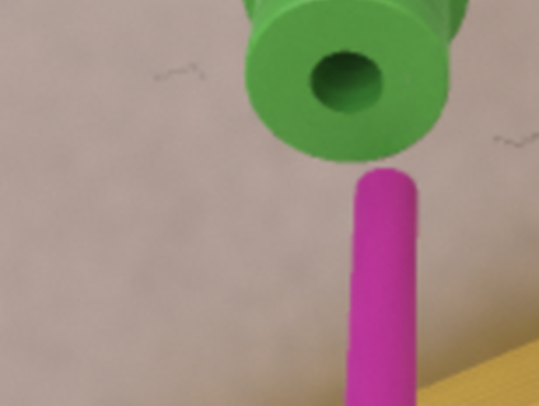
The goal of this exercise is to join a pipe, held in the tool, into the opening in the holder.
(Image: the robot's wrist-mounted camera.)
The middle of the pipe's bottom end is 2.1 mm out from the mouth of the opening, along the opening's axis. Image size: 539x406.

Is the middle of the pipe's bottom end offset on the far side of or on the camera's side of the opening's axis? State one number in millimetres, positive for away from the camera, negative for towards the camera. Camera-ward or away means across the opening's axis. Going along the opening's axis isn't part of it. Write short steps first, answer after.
Tip at (386, 191), opening at (346, 82)
Gap along the axis ≈ 2.1 mm
Pushed straight in, it lands at (386, 178)
Its miss has a component of 92.7 px away from the camera
Scale that way ≈ 8.05 px/mm
Offset = 92.7 / 8.05 = 11.5 mm
Answer: 11.5

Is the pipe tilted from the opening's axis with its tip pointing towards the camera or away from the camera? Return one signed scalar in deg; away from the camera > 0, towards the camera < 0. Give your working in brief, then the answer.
If it were straight, the pipe would be seen about 38° from end-on
It's seen about 42° from end-on
Its tail end leans 42 - 38 = 4° away from the camera, so its tip points towards the camera
Answer: -4

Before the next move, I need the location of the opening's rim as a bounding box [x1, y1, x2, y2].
[309, 51, 383, 113]

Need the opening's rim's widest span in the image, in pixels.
74

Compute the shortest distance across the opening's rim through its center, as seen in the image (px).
62

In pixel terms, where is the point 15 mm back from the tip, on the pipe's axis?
(383, 295)

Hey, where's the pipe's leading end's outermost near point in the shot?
(388, 167)

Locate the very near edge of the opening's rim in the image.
(348, 51)

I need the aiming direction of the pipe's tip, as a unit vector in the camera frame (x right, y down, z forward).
[0.00, -0.72, 0.69]
